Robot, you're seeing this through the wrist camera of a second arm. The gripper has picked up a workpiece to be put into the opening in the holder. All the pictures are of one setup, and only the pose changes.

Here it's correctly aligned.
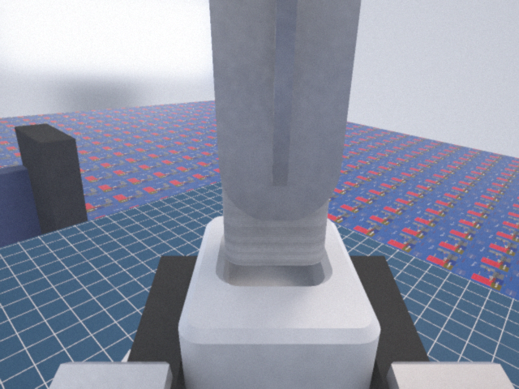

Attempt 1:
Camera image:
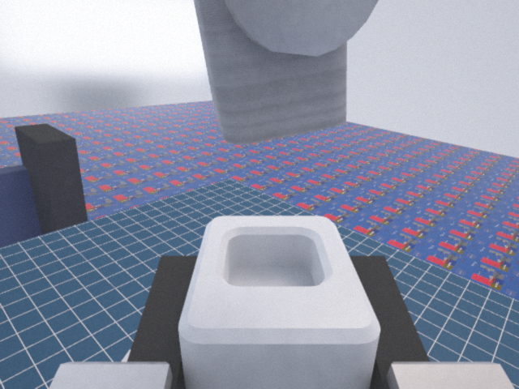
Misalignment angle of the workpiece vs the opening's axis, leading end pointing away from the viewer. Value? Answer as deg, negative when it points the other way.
8

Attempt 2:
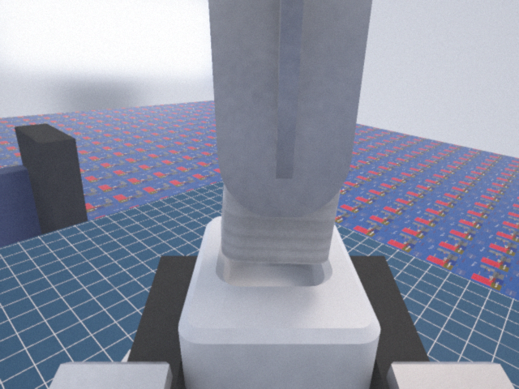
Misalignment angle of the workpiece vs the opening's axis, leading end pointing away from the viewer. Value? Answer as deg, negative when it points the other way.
-6
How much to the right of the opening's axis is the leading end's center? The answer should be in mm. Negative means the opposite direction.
-1

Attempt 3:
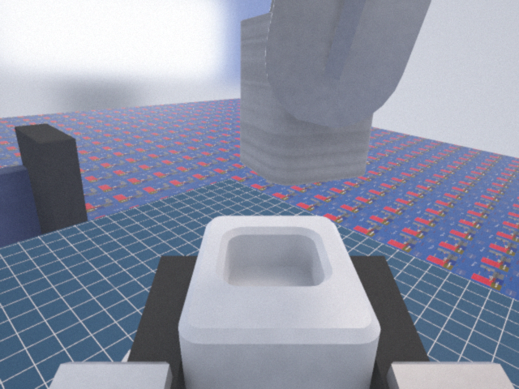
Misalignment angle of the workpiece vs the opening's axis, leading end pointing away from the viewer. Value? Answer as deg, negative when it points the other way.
-2
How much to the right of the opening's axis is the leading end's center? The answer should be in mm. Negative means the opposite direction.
6

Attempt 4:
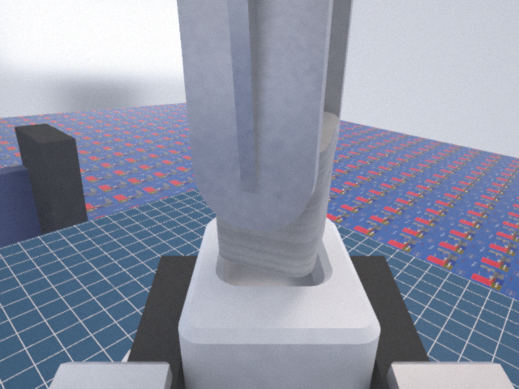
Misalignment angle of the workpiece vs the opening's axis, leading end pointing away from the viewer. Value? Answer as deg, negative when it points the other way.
10
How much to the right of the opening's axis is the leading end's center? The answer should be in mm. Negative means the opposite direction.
0

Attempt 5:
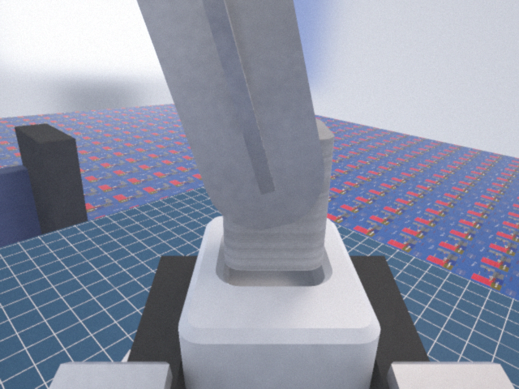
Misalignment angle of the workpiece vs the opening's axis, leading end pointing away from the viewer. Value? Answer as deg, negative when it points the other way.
0
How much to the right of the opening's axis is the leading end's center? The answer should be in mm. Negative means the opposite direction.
0

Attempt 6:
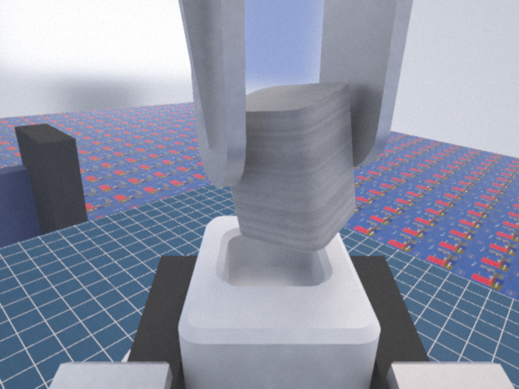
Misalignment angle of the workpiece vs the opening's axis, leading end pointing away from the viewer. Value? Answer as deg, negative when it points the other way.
4
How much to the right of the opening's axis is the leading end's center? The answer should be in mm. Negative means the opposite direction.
6
